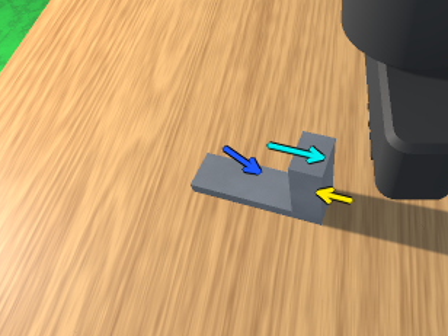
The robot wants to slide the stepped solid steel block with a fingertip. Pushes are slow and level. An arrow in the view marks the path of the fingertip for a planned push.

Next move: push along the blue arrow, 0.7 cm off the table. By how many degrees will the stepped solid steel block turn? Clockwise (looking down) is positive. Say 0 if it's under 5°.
-12
